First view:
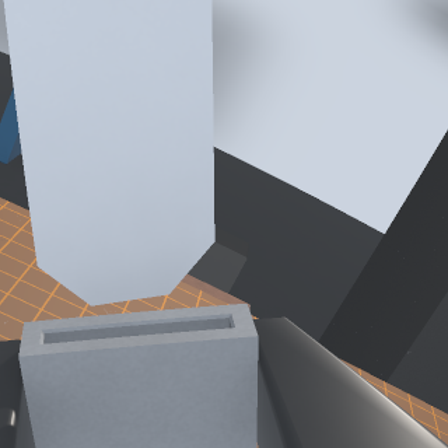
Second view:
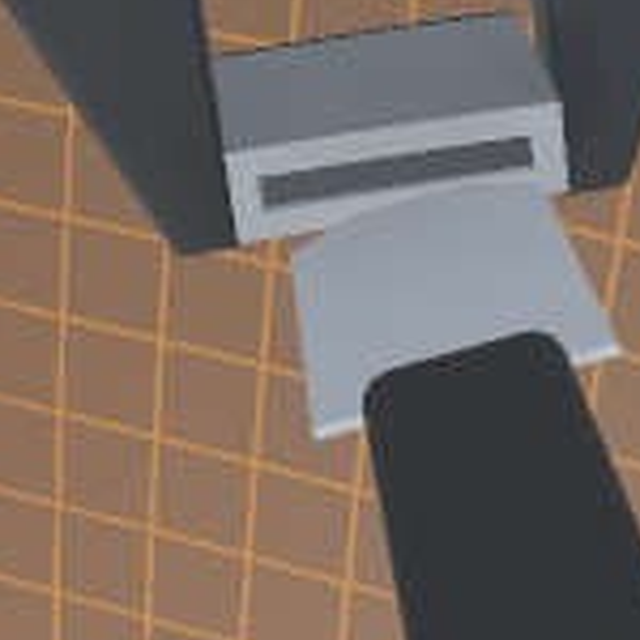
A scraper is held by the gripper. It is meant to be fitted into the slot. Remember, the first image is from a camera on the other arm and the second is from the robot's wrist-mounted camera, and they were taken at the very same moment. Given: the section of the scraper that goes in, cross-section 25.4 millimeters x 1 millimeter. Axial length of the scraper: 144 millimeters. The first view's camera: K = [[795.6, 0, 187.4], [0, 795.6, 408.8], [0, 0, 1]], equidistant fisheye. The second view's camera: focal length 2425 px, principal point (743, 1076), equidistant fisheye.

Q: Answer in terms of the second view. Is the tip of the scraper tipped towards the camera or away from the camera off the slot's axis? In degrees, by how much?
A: away, 4.1 degrees
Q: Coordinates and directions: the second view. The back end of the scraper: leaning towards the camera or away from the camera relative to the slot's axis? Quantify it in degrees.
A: towards, 4.1 degrees
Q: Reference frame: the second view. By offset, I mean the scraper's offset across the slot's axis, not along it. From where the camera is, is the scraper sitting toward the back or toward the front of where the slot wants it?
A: back
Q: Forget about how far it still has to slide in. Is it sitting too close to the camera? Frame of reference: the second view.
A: No
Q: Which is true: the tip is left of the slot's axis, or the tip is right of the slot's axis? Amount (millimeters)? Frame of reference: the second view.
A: 0 mm
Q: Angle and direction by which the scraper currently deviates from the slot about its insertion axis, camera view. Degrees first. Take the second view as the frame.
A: 7.3° counterclockwise
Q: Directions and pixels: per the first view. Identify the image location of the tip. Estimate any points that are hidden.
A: (130, 299)
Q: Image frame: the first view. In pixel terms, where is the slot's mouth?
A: (136, 328)
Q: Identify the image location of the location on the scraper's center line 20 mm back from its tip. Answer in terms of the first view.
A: (120, 173)
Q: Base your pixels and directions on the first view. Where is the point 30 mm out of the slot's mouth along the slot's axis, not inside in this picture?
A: (121, 130)
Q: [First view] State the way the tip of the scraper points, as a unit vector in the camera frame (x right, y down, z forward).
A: [0.02, 0.77, 0.64]
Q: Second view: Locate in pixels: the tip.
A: (410, 201)
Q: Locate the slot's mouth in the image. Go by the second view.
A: (398, 171)
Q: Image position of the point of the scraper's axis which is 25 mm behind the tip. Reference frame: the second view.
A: (432, 274)
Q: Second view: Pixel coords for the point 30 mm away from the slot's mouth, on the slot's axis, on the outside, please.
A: (427, 277)
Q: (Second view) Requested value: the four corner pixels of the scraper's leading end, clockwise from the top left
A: (354, 214), (465, 183), (466, 187), (355, 219)
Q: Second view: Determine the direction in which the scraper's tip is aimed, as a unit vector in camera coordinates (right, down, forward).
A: [-0.20, -0.59, 0.78]
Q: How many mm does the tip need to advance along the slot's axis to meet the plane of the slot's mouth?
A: 4 mm
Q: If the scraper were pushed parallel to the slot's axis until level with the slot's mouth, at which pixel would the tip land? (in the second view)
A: (406, 188)
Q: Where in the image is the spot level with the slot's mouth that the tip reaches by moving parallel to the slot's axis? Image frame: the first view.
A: (132, 322)
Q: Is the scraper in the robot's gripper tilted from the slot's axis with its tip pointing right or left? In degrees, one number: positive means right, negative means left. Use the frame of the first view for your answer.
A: -0.3
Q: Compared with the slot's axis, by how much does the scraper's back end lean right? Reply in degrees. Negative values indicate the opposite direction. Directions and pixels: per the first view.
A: 0.3
